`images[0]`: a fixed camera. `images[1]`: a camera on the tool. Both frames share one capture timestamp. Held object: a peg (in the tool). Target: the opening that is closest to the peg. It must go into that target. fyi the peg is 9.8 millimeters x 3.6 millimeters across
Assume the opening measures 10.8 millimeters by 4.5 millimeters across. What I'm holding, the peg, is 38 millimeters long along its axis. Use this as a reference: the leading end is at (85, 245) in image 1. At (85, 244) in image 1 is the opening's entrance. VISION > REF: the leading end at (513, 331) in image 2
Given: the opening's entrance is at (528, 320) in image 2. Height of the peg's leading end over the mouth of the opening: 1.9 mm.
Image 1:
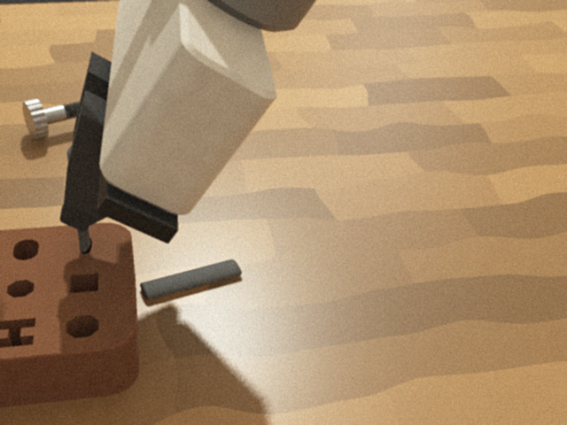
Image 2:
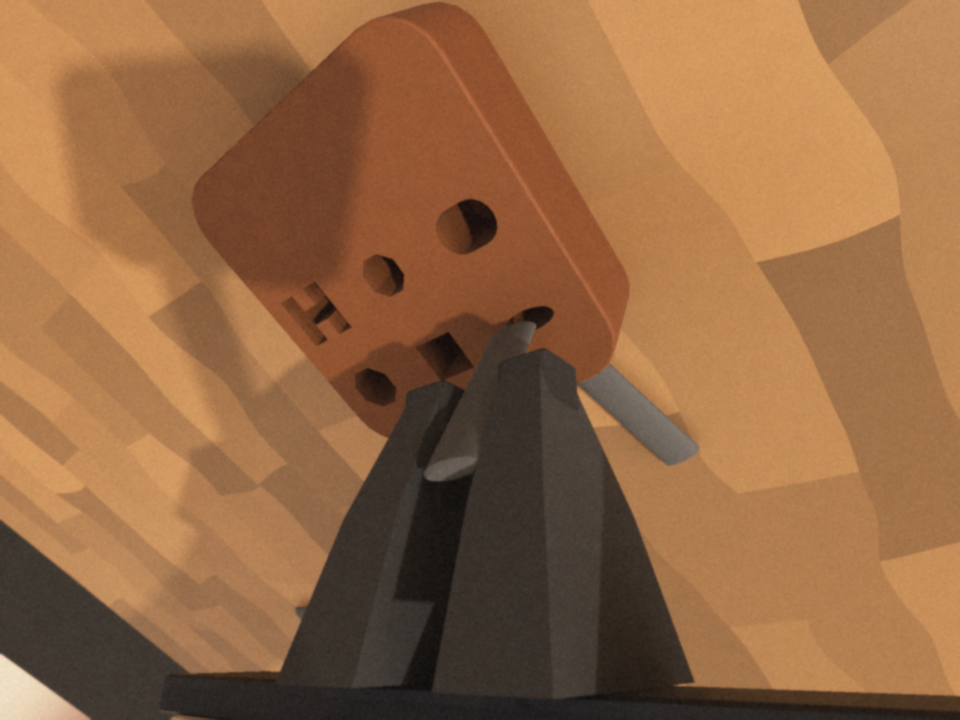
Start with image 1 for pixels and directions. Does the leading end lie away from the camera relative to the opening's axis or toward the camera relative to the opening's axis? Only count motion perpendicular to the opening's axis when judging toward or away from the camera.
Toward
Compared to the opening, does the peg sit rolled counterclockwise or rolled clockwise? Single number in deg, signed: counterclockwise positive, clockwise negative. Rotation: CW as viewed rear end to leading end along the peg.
-3.2
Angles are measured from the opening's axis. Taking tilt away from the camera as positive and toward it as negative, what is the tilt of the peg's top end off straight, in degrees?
+3.5°
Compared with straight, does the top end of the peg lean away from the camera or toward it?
away
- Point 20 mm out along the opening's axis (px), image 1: (79, 198)
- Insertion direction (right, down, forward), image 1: [-0.03, 0.82, 0.57]
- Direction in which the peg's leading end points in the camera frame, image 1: [-0.02, 0.85, 0.52]
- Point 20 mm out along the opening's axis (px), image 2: (497, 384)
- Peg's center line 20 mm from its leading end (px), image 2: (485, 394)
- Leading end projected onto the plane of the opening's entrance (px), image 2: (516, 326)
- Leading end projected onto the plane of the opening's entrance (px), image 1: (85, 249)
